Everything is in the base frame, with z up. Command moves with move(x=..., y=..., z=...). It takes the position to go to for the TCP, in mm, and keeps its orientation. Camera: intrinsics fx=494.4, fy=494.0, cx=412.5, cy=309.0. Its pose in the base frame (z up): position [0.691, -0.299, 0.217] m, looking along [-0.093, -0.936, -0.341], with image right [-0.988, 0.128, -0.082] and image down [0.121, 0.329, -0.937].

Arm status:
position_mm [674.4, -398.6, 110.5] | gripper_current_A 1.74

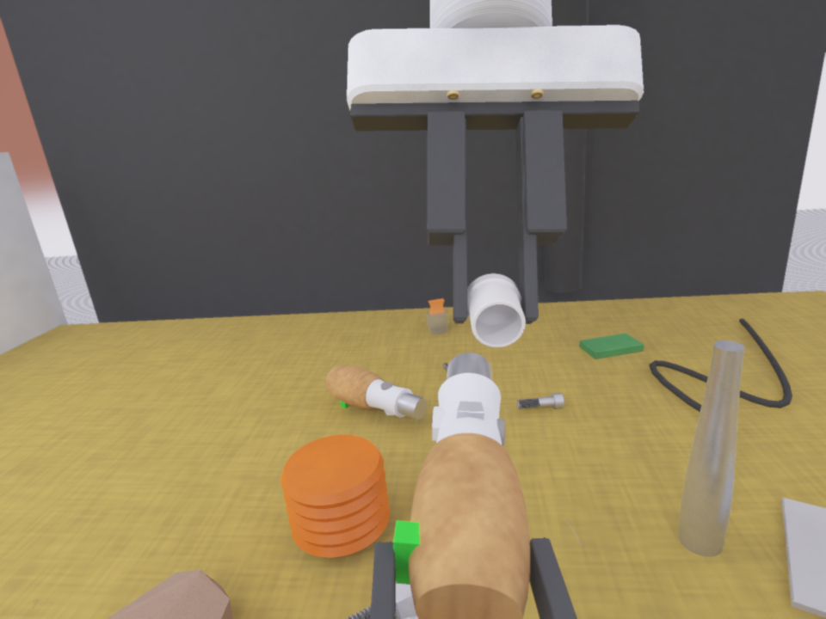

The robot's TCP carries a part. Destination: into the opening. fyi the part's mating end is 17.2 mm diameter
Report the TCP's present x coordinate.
674.4
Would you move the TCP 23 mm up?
move(x=674.4, y=-398.6, z=133.5)
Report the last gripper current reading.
1.74 A
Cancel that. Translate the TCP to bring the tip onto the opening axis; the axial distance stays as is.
move(x=662.9, y=-394.8, z=128.0)
